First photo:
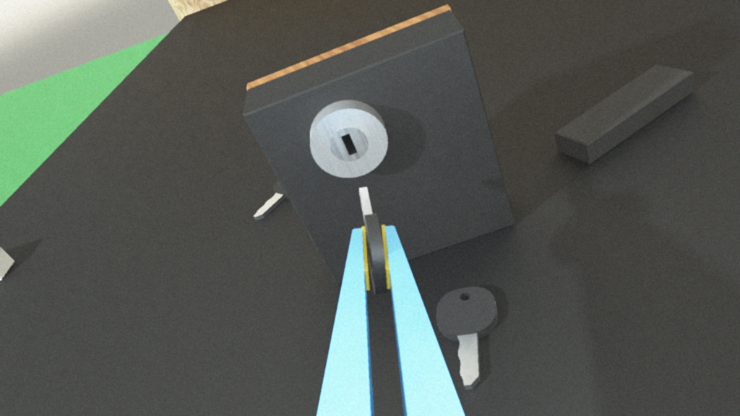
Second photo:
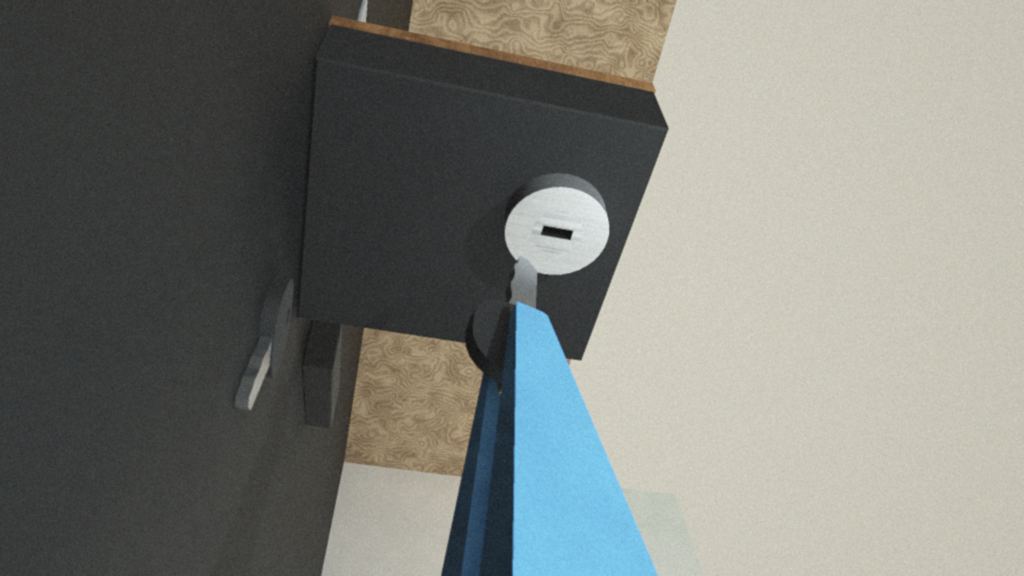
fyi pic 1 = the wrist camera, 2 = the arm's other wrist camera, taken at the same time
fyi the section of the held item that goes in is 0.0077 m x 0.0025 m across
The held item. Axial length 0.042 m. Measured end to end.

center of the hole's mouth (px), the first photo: (349, 144)
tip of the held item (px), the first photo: (362, 191)
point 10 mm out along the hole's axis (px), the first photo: (351, 158)
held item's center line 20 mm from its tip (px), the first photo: (370, 229)
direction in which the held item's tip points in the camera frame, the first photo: [-0.13, -0.62, 0.78]
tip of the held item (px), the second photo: (521, 261)
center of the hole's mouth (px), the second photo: (557, 232)
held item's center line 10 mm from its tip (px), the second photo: (519, 285)
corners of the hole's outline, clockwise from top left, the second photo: (543, 225), (573, 230), (570, 240), (540, 234)
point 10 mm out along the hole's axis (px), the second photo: (559, 254)
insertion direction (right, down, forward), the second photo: [-0.02, -0.61, 0.79]
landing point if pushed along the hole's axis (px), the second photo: (519, 226)
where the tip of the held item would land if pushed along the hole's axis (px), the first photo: (359, 167)
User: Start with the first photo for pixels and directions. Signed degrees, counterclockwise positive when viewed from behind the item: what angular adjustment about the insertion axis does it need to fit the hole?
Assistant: +16
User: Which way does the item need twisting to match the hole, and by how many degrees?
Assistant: Counterclockwise, 16°
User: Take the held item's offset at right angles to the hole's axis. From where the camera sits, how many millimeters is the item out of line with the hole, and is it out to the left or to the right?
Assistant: 2 mm, to the right
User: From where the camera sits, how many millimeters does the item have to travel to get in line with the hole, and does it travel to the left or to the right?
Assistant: 2 mm, to the left
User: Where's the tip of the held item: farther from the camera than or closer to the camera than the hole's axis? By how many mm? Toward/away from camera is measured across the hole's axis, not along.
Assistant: 10 mm farther
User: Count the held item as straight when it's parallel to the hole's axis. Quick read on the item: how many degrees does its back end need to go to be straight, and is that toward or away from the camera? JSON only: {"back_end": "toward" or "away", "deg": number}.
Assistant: {"back_end": "toward", "deg": 4}
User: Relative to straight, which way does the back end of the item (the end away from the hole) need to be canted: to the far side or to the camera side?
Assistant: Camera side
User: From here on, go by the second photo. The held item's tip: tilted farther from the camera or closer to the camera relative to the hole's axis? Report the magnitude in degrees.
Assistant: 1° farther
